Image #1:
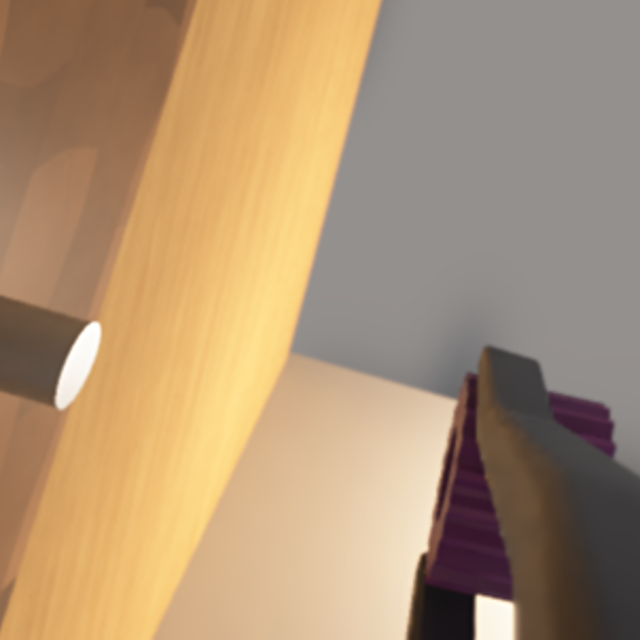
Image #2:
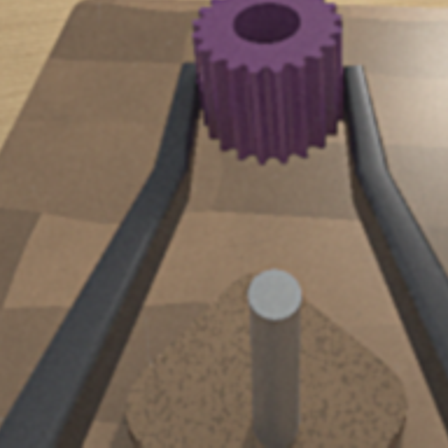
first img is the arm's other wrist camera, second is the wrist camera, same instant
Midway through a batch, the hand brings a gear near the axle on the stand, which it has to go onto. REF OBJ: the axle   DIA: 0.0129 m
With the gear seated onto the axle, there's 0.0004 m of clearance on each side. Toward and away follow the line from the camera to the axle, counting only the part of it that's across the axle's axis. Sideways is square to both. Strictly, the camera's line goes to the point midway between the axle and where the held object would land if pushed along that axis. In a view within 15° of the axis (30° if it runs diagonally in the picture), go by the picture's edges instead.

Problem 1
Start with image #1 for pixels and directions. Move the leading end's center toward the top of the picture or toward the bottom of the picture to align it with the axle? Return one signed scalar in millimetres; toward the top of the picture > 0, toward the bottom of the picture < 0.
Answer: 0

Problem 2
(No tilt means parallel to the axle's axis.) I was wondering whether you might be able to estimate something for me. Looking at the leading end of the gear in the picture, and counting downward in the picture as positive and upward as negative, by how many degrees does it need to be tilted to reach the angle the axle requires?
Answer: -3°

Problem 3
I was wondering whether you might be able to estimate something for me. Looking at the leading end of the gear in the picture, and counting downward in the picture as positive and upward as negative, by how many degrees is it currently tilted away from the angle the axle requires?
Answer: +3°
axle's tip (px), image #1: (78, 365)
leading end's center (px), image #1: (446, 473)
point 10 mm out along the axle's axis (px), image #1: (140, 383)
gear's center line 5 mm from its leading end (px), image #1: (478, 480)
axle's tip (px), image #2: (274, 293)
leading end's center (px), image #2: (273, 110)
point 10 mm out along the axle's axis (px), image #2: (274, 266)
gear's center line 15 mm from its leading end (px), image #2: (269, 53)
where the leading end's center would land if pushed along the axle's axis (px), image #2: (274, 293)
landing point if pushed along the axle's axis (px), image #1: (78, 365)
